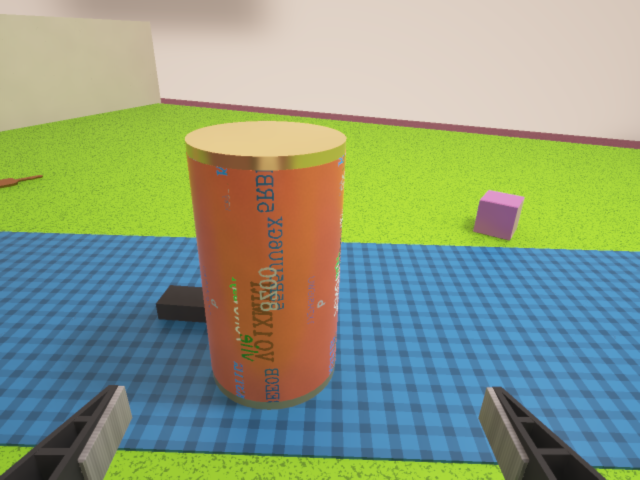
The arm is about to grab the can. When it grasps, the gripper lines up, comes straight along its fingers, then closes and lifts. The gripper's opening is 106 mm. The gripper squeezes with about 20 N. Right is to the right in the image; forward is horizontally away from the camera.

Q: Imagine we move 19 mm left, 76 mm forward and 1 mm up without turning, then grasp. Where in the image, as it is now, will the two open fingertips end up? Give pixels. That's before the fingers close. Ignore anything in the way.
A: (155, 268) and (384, 270)

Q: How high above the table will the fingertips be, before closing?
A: 62 mm

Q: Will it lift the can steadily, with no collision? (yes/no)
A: yes
